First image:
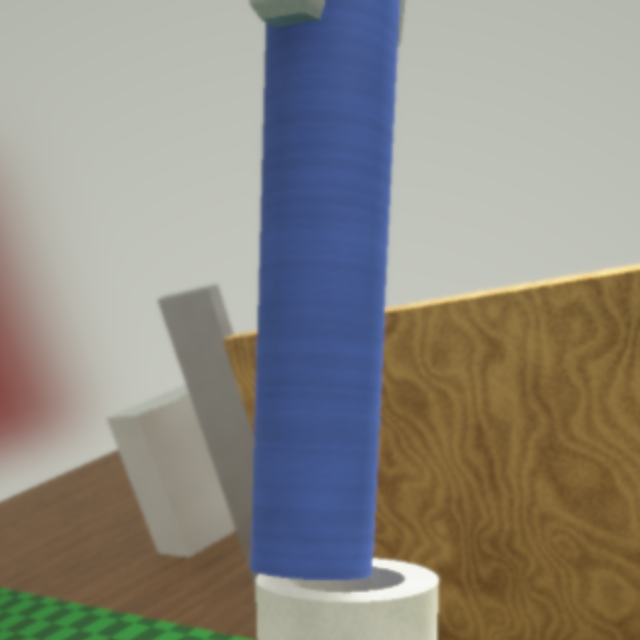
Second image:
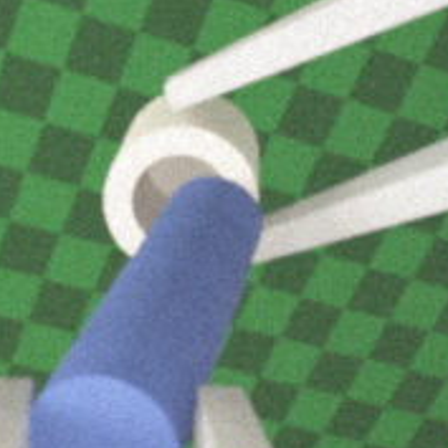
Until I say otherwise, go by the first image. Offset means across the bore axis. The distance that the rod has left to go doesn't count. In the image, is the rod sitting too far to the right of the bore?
No
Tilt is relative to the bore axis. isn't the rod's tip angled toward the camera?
yes
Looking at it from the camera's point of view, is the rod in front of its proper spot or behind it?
front
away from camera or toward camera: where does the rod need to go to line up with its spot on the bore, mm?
away from camera, 4.8 mm
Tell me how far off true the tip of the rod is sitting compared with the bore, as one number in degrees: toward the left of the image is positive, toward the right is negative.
3°
